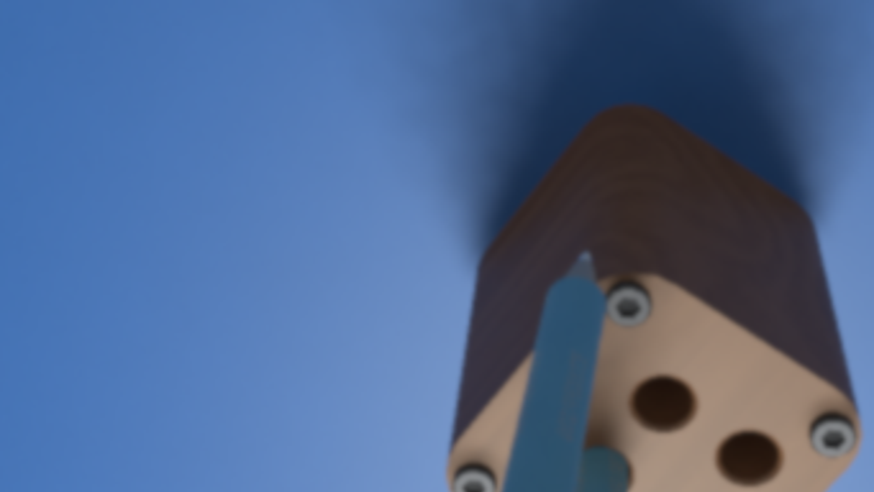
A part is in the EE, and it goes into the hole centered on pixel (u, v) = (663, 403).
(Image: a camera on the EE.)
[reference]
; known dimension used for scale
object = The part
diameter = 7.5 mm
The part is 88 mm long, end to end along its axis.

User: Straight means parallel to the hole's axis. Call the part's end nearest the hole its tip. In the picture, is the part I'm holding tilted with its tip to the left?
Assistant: No
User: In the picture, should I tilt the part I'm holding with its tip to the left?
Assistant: Yes
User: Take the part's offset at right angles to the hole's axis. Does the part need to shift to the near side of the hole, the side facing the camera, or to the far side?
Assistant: far
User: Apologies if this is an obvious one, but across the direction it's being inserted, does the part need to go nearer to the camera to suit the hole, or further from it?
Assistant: further
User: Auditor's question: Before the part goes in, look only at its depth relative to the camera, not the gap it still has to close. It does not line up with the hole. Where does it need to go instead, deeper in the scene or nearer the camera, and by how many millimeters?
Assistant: Deeper in the scene, 22.9 mm
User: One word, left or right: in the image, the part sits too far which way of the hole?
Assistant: left
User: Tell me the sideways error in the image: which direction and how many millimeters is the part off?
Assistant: Left, 10.0 mm
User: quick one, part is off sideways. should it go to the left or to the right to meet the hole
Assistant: to the right
